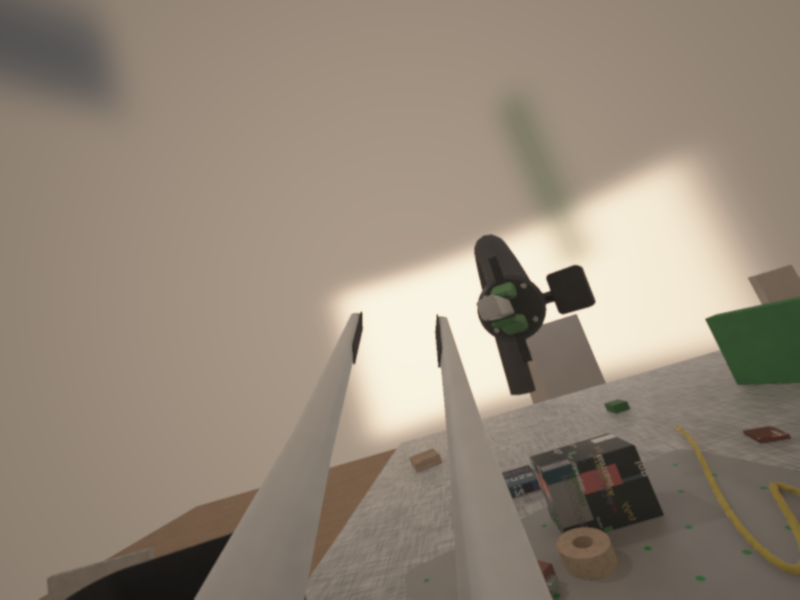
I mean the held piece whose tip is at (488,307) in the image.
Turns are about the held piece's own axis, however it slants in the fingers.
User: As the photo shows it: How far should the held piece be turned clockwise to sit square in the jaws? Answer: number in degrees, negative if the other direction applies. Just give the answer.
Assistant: 4
